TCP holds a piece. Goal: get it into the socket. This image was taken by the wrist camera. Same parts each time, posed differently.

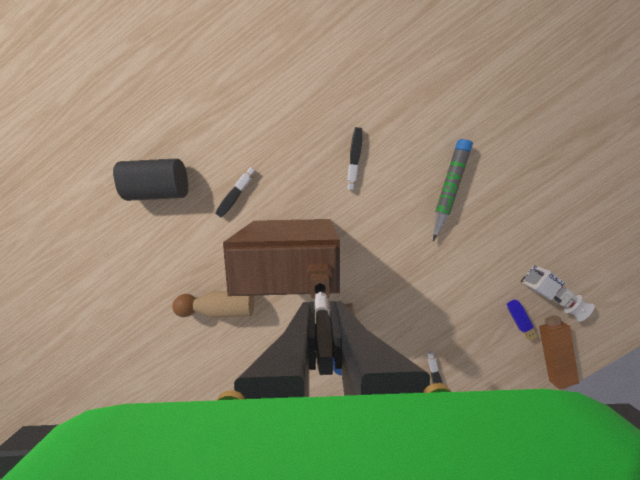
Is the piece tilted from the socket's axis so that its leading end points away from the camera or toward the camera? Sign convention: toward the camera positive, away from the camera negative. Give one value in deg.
0
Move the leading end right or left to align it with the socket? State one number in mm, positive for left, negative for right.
0
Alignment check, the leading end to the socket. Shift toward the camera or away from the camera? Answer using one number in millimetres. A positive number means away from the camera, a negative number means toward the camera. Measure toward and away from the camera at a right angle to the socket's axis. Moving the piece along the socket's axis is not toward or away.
0
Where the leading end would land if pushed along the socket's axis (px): [320, 288]

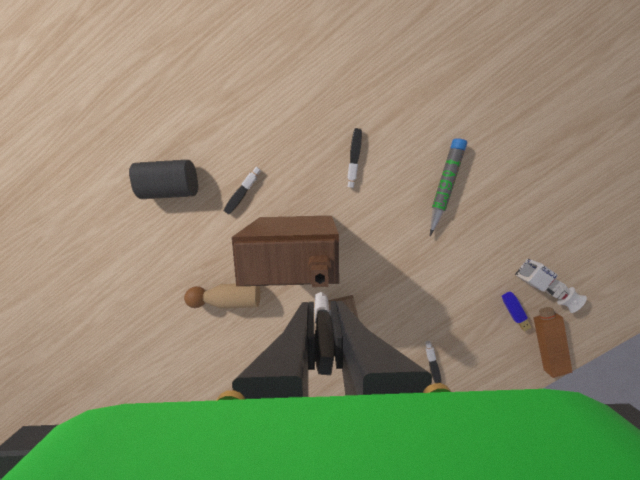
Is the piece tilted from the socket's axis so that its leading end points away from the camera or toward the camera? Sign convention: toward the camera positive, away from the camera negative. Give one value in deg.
-1
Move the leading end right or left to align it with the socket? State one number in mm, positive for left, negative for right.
0
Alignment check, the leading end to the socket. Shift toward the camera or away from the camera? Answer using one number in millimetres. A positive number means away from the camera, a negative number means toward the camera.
0
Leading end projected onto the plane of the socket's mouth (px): [320, 278]

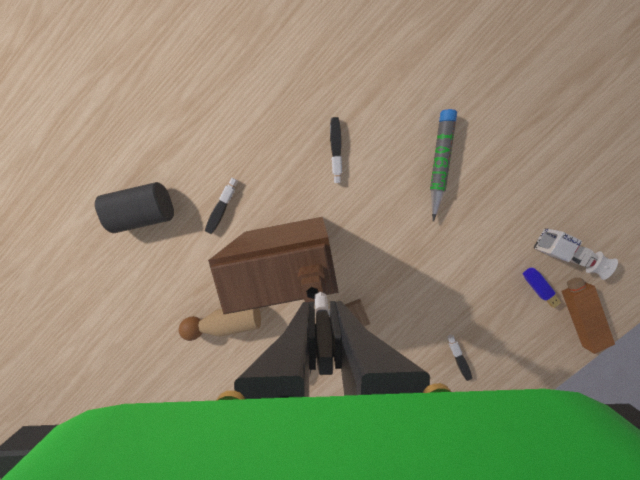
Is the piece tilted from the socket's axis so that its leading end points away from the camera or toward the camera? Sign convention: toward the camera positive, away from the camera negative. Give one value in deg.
0
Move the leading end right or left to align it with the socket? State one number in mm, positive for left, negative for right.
4
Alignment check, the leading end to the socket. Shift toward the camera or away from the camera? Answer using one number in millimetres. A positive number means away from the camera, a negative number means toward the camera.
-2
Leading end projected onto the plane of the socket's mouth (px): [320, 295]

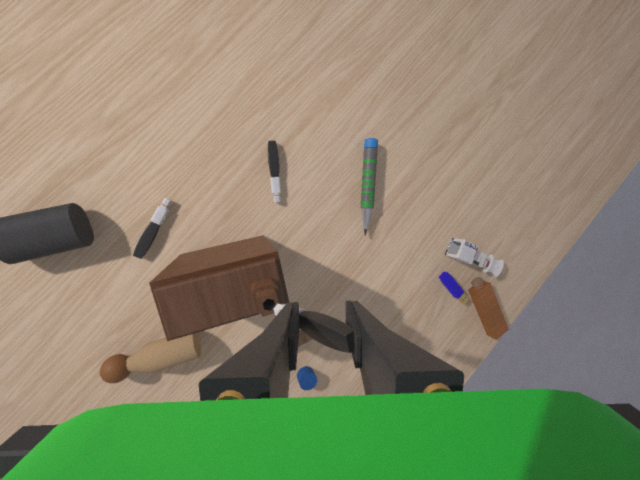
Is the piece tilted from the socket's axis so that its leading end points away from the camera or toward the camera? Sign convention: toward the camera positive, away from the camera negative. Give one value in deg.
0
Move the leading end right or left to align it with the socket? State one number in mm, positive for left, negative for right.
4
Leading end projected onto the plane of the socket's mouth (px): [276, 302]

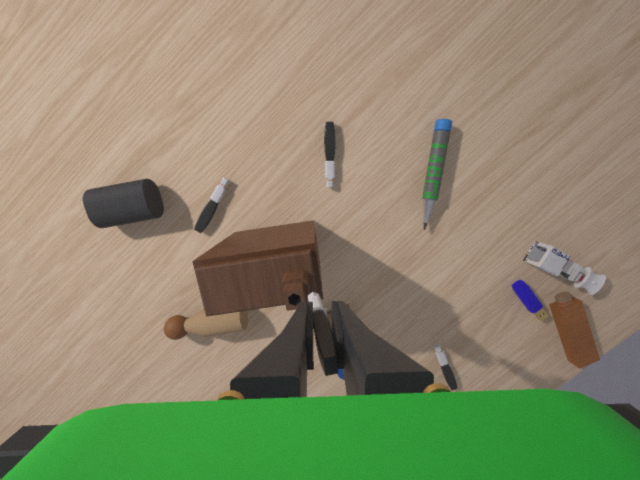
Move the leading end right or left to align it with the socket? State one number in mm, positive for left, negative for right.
9
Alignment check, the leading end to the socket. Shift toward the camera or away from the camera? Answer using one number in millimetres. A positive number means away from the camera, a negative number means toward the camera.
2
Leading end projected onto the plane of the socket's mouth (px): [313, 297]

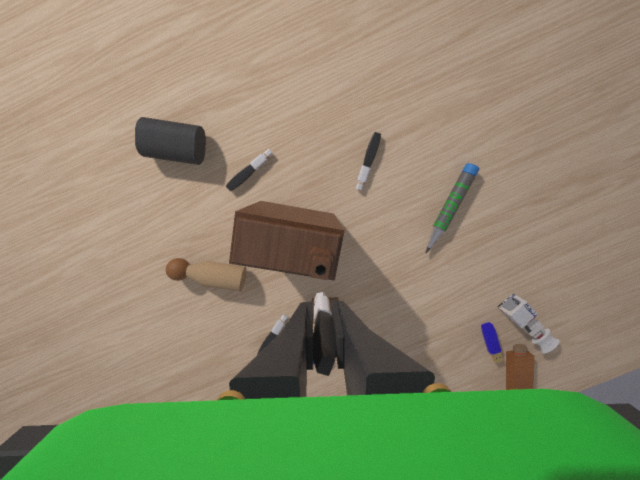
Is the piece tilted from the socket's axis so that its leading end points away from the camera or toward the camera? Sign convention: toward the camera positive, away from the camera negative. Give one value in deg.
0
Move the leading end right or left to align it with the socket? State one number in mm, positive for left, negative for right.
-1
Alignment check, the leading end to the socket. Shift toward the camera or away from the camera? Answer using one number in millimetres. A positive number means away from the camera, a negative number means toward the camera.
-6
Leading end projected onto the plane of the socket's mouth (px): [319, 281]

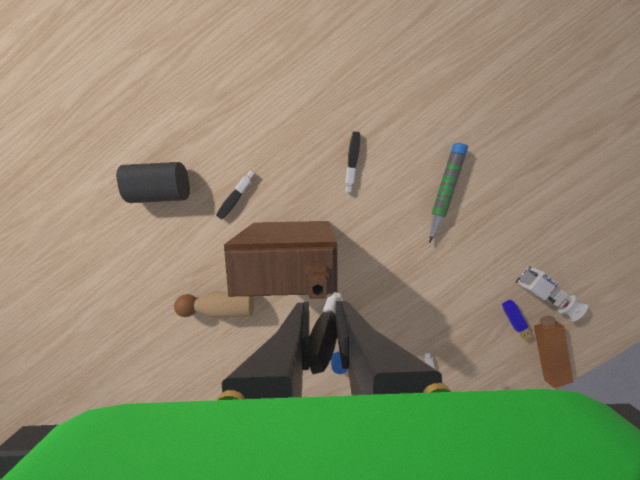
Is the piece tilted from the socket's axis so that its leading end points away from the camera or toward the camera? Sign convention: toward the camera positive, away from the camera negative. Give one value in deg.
-2
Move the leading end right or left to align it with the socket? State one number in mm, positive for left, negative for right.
9
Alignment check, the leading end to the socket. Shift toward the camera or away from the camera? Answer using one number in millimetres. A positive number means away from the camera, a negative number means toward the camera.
1
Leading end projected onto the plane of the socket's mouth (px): [334, 285]

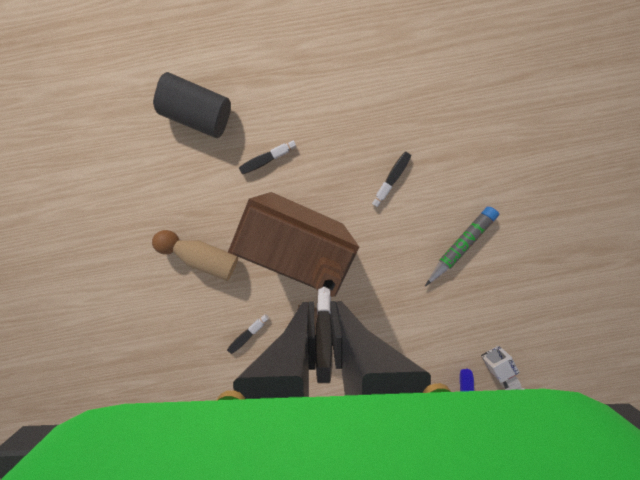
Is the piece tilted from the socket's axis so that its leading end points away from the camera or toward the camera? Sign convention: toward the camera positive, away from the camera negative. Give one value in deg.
7
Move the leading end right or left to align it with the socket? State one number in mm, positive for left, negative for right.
-3
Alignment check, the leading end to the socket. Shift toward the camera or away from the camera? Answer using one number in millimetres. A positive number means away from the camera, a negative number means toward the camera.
0
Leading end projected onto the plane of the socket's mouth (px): [323, 286]
